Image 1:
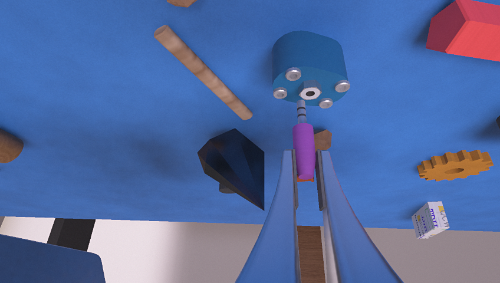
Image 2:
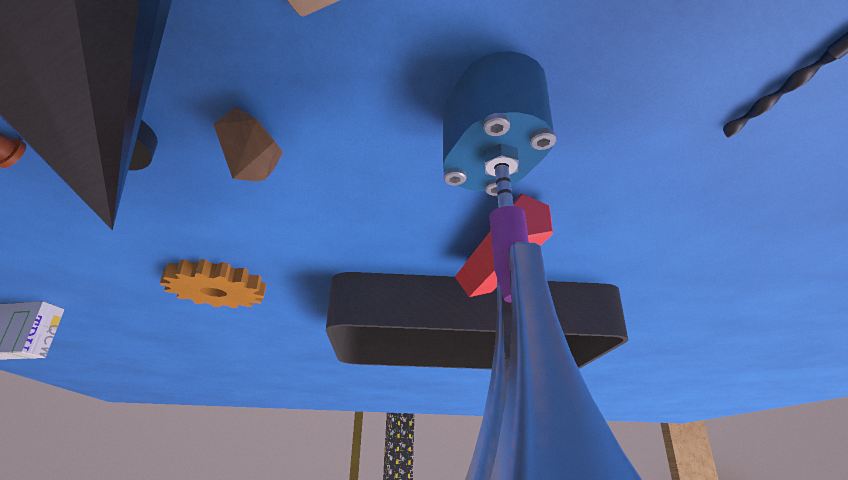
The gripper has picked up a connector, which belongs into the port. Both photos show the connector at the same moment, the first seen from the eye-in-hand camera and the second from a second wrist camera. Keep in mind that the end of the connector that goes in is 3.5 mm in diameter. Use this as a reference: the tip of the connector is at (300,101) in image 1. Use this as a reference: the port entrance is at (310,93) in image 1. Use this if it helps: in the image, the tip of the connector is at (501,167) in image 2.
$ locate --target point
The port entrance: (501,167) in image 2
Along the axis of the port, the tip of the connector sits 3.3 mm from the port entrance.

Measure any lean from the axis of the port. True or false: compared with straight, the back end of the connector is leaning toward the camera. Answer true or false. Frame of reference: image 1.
true
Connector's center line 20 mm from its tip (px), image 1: (303,141)
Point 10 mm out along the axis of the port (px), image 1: (312,112)
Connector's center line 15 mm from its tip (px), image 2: (507,218)
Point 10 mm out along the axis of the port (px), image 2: (503,199)
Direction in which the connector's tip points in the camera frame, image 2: [-0.01, -0.88, 0.47]
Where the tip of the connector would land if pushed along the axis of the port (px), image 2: (500,157)
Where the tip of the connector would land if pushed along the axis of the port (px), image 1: (300,95)
